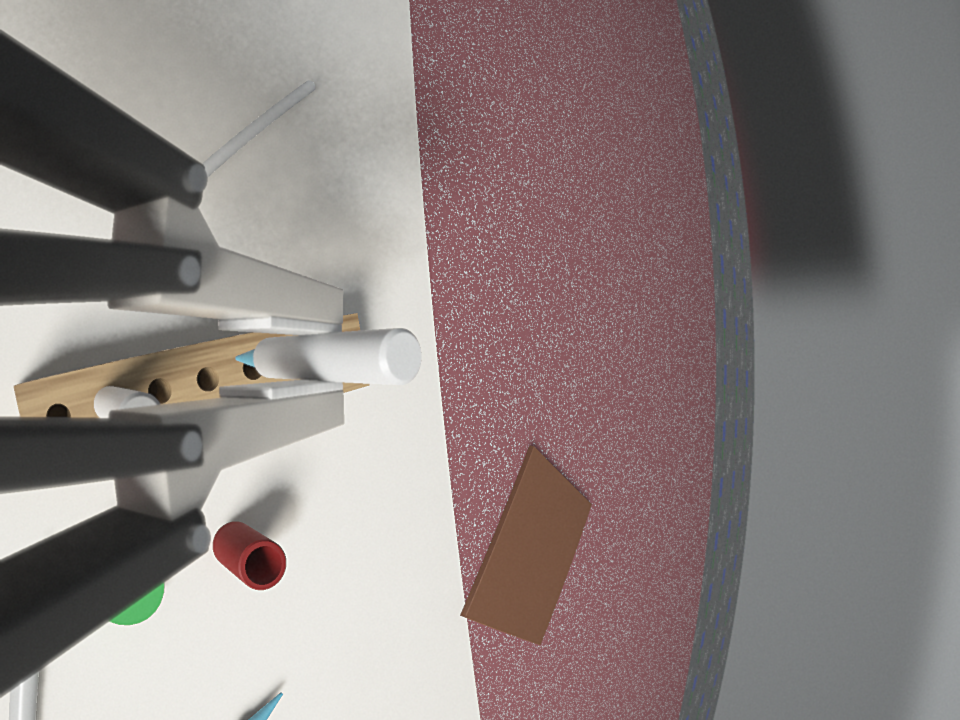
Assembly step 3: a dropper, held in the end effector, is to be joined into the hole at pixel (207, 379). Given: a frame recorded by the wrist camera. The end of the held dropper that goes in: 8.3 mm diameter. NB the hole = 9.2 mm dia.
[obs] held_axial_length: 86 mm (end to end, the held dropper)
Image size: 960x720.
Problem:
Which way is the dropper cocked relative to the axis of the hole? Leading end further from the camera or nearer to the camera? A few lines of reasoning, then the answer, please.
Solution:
If it were straight, the dropper would be seen about 22° from end-on
It's seen about 24° from end-on
Its tail end leans 24 - 22 = 2° further from the camera, so its leading end points nearer to the camera
=> Nearer
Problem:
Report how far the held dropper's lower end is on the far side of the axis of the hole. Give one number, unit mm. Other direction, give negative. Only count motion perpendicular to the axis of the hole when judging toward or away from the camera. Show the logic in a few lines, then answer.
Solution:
Leading end at (237, 358), hole at (207, 379)
Gap along the axis ≈ 20.4 mm
Pushed straight in, it lands at (218, 359)
Its miss has a component of 10.5 px further from the camera
Scale that way ≈ 2.44 px/mm
Offset = 10.5 / 2.44 = 4.3 mm
=> 4.3
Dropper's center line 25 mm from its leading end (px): (269, 357)
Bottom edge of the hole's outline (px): (208, 391)
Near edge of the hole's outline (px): (196, 379)
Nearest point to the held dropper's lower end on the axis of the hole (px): (226, 379)
